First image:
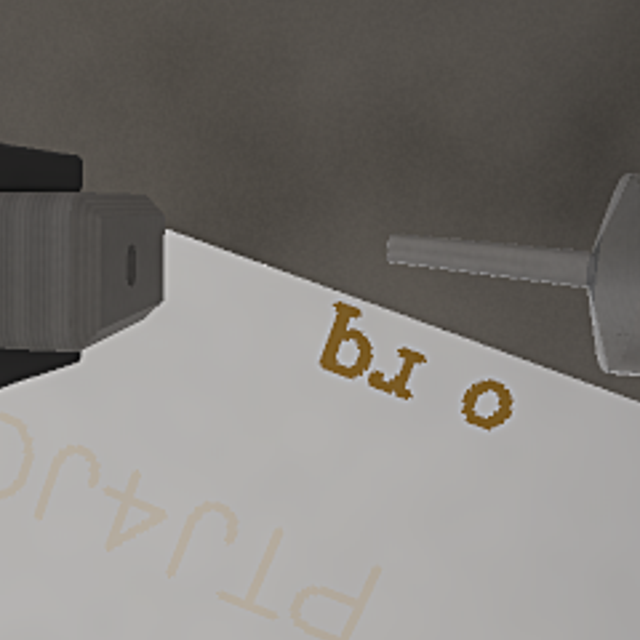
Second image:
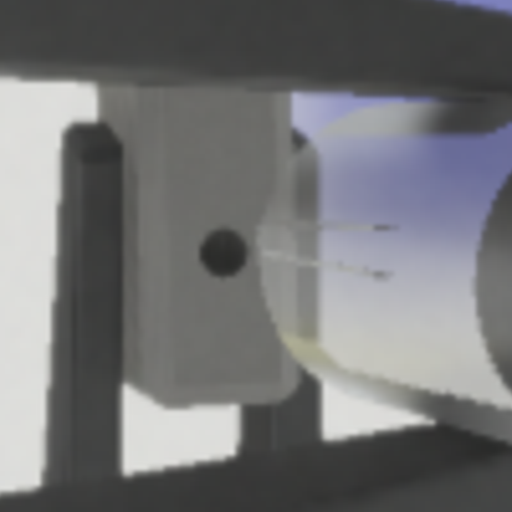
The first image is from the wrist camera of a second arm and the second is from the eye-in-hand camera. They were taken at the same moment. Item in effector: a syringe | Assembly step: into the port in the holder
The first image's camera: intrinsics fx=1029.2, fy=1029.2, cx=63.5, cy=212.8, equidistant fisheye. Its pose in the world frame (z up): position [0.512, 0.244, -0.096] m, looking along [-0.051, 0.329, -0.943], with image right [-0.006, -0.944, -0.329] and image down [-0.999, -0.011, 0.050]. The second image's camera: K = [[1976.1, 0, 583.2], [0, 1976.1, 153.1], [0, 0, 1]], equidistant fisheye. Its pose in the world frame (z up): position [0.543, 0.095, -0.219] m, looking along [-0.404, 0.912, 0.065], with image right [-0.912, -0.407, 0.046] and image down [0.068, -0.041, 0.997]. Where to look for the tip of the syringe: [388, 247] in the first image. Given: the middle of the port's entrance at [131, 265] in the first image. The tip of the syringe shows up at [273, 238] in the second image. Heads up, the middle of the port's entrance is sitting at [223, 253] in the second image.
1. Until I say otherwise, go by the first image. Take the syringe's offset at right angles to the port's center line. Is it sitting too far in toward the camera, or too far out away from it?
Too far out away from it

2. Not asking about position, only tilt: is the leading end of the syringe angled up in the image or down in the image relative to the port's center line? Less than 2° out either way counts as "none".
Up

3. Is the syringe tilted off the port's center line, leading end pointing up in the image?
Yes

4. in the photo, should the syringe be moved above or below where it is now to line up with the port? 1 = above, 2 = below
2

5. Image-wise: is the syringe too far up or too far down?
Too far up

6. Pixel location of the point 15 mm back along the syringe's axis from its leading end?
[530, 263]

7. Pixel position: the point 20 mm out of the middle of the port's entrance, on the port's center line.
[324, 269]

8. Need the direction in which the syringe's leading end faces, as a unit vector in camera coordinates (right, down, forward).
[-0.95, -0.11, 0.29]

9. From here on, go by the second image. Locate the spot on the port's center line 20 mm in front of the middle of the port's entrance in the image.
[280, 265]

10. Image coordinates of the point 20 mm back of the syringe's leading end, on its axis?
[374, 250]

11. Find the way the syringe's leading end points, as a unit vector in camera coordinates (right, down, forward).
[-0.49, 0.00, 0.87]

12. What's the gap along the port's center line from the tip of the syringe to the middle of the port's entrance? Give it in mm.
26.5 mm

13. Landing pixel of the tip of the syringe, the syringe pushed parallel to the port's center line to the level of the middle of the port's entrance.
[199, 226]

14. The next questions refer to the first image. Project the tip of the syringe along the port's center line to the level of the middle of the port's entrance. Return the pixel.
[137, 243]
